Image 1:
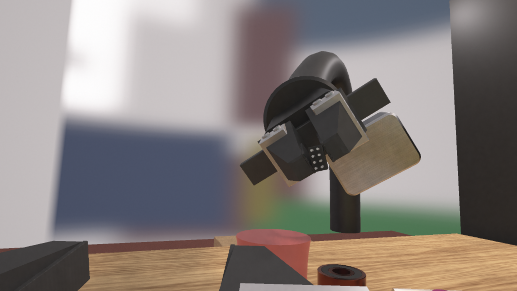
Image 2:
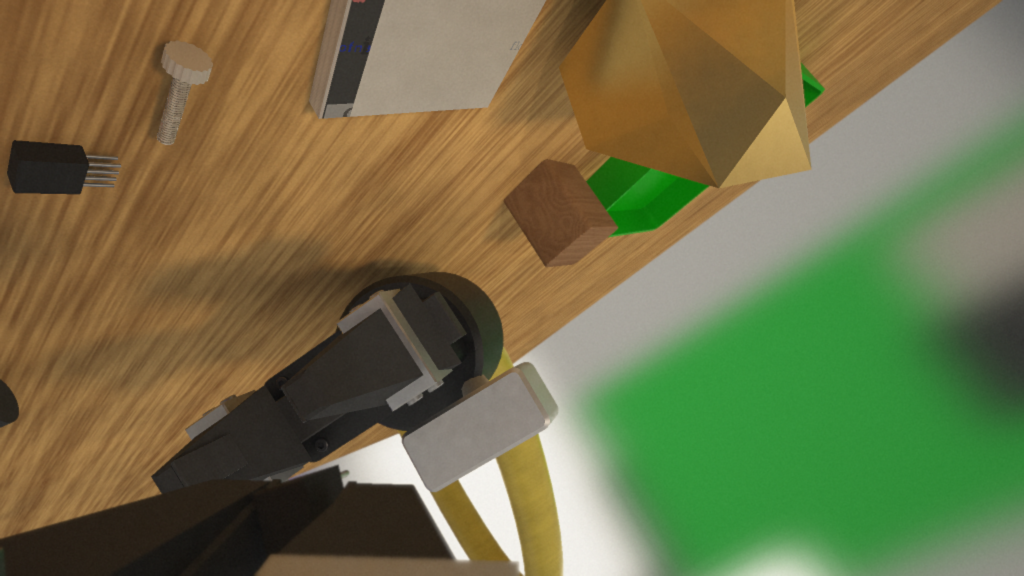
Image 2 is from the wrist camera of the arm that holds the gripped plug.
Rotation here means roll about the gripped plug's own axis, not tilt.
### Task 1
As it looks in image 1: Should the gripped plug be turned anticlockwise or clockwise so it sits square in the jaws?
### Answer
anticlockwise

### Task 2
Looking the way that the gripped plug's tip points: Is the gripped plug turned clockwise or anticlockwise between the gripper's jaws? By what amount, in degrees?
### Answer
anticlockwise, 18 deg

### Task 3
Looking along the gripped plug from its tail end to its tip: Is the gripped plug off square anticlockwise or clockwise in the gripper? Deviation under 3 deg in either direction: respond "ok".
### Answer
anticlockwise
